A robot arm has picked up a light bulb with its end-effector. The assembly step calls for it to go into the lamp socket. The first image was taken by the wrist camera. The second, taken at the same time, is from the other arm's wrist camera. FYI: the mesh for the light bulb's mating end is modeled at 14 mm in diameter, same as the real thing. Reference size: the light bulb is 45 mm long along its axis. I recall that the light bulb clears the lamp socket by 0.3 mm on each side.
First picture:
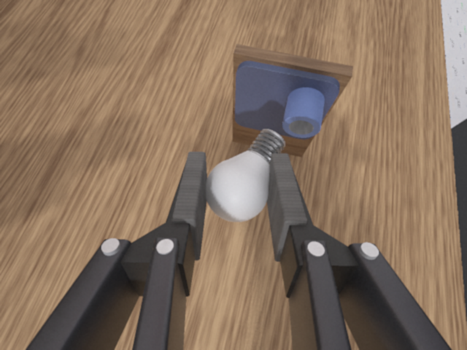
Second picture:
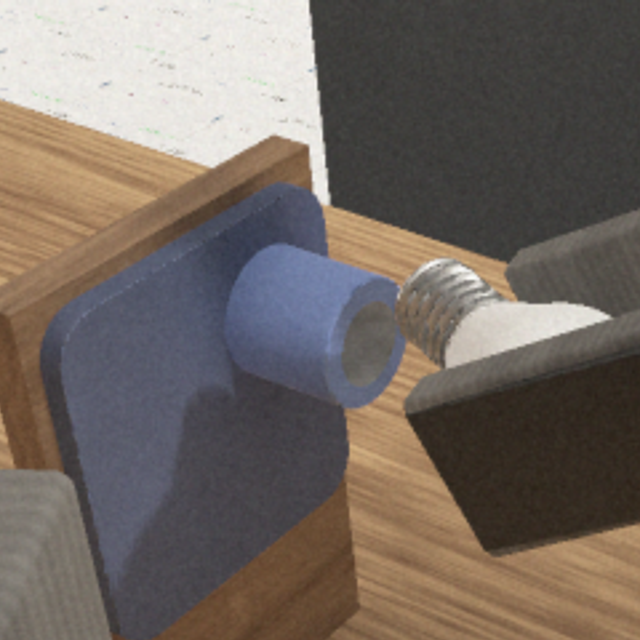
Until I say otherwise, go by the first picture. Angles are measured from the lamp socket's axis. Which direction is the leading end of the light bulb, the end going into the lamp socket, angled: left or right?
right
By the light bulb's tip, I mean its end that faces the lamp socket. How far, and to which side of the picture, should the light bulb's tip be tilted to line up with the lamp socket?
22° to the left
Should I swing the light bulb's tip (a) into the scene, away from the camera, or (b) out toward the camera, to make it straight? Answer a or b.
a
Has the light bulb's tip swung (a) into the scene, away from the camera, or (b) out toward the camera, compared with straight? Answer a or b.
b
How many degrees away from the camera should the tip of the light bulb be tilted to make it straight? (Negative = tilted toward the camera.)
3°
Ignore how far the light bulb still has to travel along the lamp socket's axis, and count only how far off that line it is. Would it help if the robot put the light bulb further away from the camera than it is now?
Yes
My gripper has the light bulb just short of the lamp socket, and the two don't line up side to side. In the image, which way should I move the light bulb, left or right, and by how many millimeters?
Right, 13.1 mm
